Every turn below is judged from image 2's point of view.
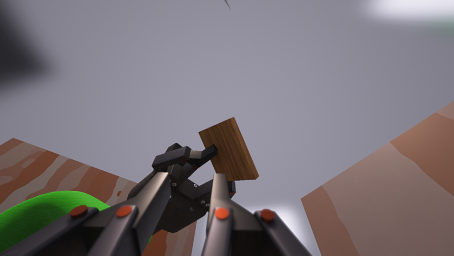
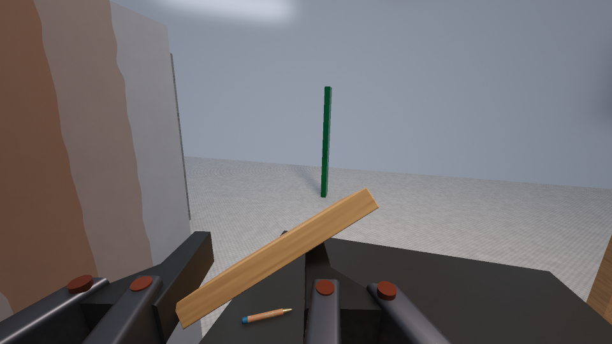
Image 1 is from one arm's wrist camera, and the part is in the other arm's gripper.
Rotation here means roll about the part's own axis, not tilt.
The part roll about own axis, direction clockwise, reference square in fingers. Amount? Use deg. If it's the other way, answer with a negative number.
-32
